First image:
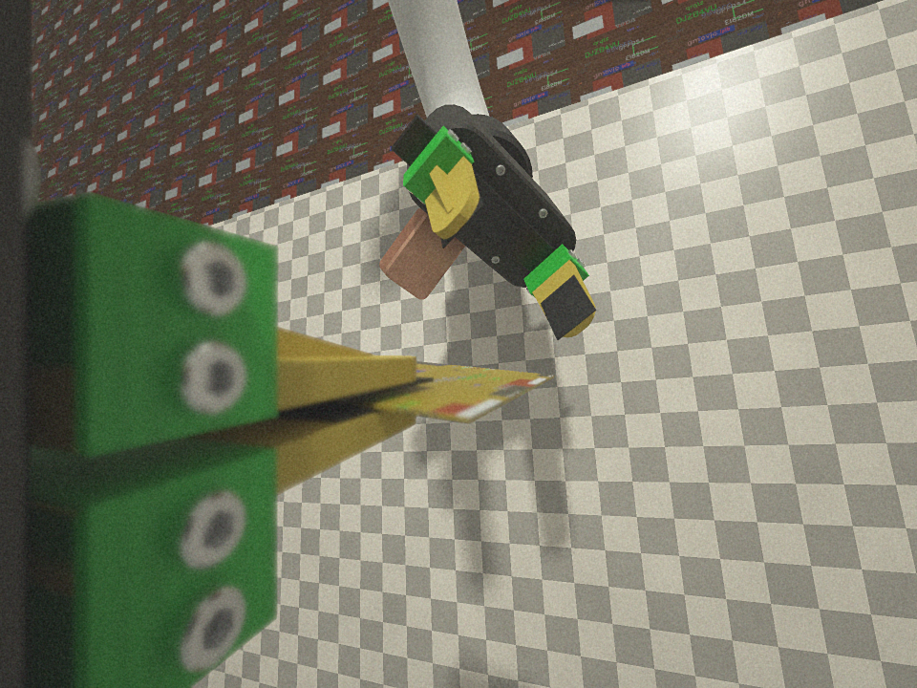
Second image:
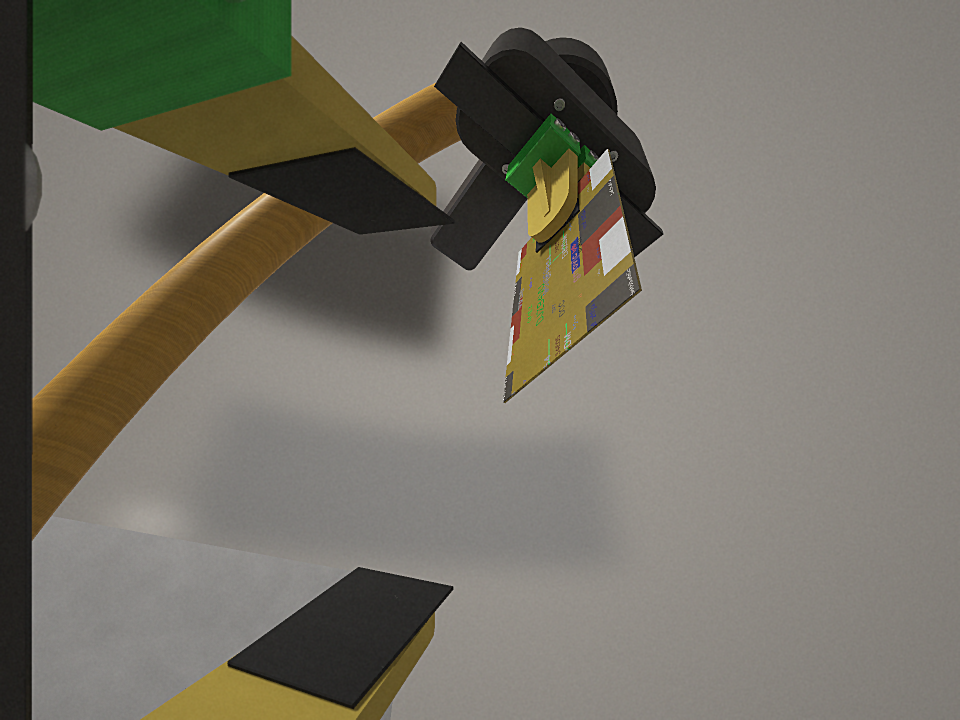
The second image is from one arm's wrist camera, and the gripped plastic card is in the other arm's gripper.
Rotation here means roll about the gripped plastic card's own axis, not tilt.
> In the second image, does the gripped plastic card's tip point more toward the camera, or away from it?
toward

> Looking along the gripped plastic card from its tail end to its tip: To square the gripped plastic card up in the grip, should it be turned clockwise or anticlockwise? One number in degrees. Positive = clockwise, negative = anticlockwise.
-4

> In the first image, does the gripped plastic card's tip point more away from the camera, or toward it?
away
